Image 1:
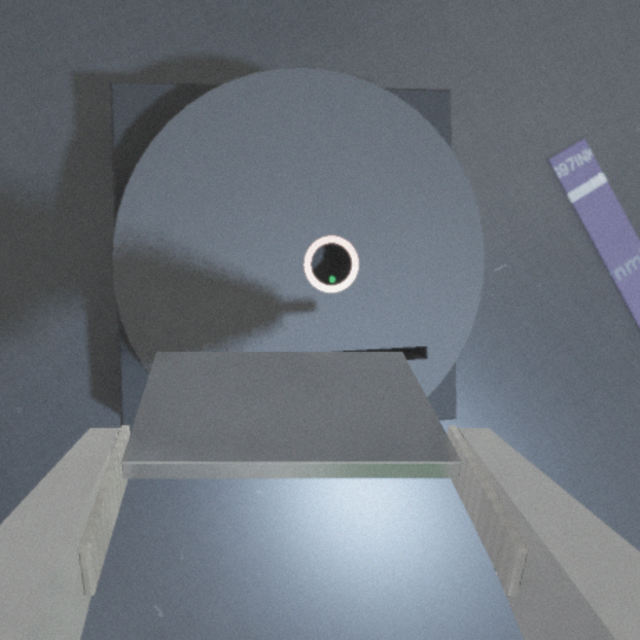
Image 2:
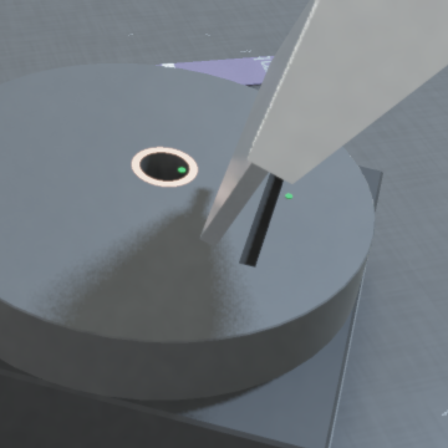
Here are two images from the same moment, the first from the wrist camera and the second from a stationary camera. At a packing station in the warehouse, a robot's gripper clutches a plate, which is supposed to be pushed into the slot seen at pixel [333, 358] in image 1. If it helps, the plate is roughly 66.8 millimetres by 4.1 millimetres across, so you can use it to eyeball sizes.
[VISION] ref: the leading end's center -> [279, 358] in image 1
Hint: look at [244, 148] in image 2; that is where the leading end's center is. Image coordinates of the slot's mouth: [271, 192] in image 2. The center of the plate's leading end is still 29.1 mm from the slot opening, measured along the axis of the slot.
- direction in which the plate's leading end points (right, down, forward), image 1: [0.00, -0.34, 0.94]
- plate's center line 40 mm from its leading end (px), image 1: [290, 457]
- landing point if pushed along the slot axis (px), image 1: [259, 341]
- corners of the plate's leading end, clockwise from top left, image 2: [269, 63], [282, 71], [214, 247], [198, 239]
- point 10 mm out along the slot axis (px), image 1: [343, 363]
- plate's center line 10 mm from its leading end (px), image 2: [261, 122]
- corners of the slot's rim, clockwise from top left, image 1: [233, 357], [427, 345], [427, 359], [234, 370]
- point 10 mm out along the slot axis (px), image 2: [277, 163]
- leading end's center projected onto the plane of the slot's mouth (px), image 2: [229, 239]
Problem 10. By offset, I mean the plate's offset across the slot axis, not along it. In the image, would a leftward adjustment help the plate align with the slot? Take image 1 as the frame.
No
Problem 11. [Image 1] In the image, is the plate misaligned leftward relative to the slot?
Yes
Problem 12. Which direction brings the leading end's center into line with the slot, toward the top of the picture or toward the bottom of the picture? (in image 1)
down
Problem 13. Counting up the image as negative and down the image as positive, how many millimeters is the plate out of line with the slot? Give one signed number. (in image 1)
-6.1 mm
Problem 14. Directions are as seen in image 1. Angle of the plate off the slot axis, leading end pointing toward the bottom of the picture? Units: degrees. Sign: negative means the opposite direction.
-19
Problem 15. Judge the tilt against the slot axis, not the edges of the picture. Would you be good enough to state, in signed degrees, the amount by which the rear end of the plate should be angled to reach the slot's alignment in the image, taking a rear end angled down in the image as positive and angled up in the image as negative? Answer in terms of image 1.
-19°
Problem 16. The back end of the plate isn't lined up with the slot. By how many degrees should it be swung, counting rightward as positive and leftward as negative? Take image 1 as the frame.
+9°
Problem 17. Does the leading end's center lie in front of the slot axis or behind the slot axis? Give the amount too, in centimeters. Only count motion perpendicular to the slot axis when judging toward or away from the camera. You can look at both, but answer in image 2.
in front, 2.41 cm
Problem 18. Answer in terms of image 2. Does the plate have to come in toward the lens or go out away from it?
out
